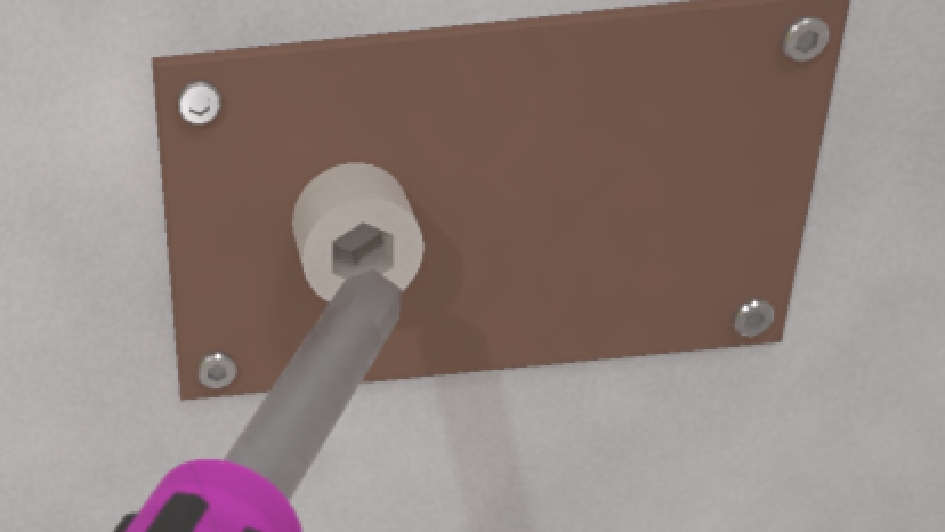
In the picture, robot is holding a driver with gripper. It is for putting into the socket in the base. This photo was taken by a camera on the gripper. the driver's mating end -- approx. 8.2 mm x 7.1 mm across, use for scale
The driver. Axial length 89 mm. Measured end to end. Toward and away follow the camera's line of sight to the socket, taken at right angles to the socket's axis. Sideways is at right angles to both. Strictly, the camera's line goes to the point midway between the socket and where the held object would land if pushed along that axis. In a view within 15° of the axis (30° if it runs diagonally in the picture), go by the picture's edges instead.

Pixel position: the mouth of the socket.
[362, 254]
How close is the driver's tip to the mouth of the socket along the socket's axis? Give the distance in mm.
8.5 mm
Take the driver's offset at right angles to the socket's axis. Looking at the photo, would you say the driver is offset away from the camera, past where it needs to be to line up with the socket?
Yes
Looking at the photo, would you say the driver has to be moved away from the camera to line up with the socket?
No
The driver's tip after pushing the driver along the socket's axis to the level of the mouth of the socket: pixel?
[362, 265]
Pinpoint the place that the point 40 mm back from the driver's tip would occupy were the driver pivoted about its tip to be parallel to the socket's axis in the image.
[437, 482]
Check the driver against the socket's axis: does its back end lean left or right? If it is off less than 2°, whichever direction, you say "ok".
Left
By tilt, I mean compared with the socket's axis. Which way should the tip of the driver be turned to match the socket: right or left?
Left
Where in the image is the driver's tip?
[373, 296]
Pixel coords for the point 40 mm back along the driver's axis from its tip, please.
[256, 480]
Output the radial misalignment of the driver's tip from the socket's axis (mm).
1.5 mm
